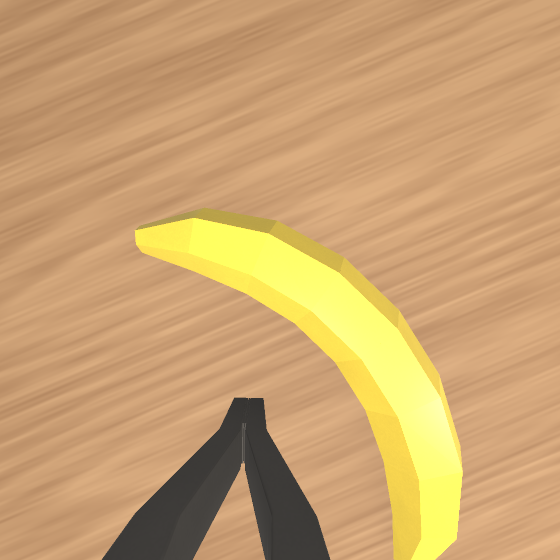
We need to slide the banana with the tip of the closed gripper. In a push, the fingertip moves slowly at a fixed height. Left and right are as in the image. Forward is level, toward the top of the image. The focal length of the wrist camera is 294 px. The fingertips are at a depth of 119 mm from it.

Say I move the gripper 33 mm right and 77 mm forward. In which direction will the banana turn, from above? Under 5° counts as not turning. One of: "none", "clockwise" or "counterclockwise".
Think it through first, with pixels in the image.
The push goes from [248, 415] to [330, 225].
In the image, it goes mostly up.
The center of mass is at [344, 353].
The push's line passes left of the center of mass.
Pushing up, left of the center of mass, turns it clockwise.
Answer: clockwise
